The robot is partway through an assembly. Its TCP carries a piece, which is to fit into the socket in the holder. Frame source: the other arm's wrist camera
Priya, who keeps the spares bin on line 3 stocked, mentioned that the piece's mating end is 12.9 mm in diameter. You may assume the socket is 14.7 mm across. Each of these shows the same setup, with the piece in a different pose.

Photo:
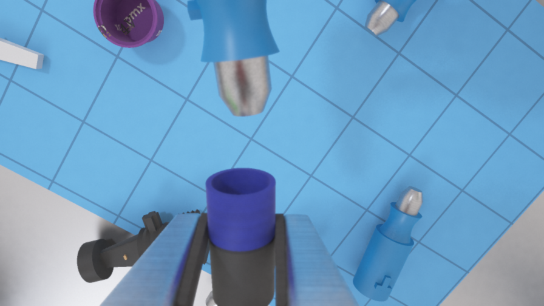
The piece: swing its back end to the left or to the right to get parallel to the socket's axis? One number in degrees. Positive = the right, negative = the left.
+6.7
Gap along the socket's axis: 16.7 mm

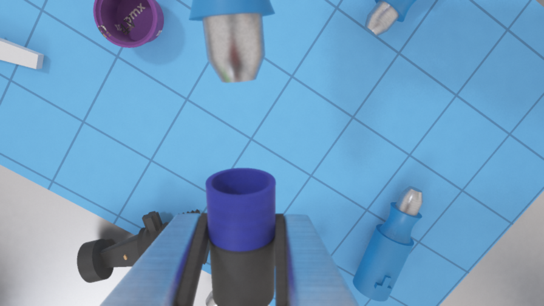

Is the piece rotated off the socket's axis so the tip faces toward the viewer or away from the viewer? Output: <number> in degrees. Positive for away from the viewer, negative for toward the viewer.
-3.9

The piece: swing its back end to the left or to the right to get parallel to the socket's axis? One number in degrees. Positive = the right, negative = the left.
+4.4
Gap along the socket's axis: 25.1 mm

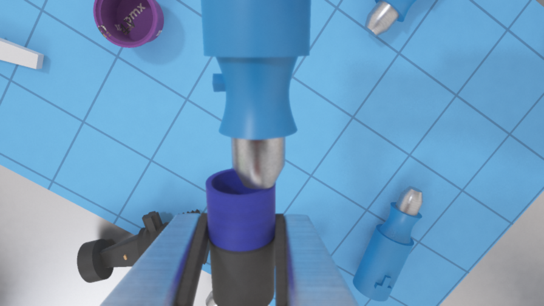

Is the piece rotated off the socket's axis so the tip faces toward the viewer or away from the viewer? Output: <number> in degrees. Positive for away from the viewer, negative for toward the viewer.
-3.6

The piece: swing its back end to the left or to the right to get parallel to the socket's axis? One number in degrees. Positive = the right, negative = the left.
+0.3
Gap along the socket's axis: 0.4 mm

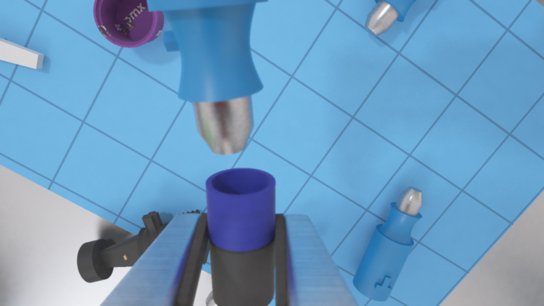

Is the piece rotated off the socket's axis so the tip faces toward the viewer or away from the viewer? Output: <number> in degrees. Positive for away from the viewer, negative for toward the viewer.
+2.2

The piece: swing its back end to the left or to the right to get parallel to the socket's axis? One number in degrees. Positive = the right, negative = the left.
+5.0
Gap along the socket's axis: 10.3 mm

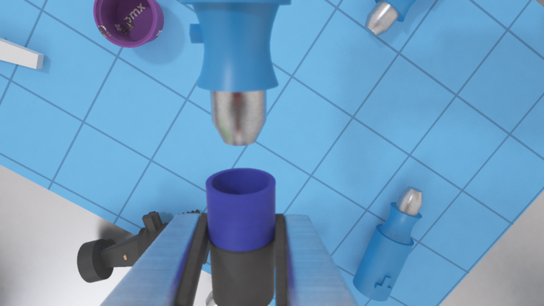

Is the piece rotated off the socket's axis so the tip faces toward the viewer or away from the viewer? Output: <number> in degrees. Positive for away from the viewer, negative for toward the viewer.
0.0

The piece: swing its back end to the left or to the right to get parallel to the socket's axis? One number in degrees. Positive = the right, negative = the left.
0.0
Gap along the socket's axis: 10.8 mm

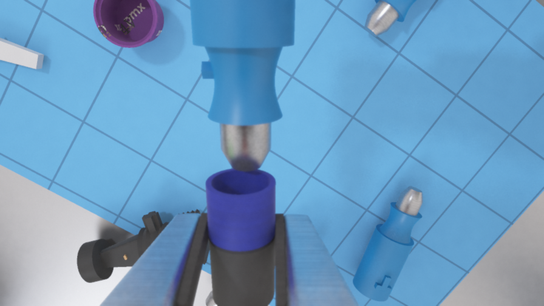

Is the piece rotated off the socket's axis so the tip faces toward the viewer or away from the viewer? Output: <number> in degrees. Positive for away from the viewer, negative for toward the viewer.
0.0

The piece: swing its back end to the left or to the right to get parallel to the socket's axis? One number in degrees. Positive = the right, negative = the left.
0.0
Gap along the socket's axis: 2.4 mm

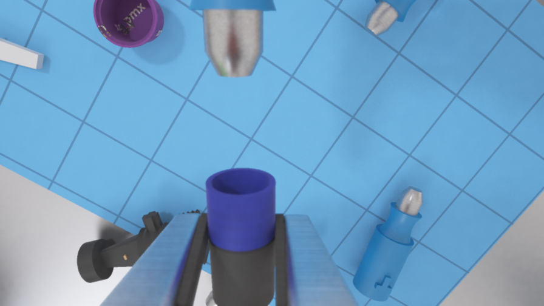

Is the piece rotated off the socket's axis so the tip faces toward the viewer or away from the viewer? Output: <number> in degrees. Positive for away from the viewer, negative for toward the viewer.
-0.1

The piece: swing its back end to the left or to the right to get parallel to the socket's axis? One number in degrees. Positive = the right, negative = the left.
-0.2
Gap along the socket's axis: 26.4 mm

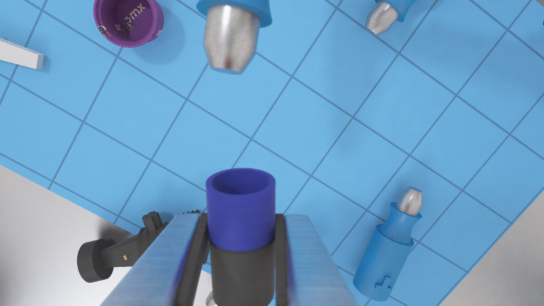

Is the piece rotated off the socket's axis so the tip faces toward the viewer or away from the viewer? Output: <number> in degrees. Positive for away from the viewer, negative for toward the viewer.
-16.9

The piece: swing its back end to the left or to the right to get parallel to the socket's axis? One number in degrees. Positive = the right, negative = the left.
-10.5
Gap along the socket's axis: 26.2 mm
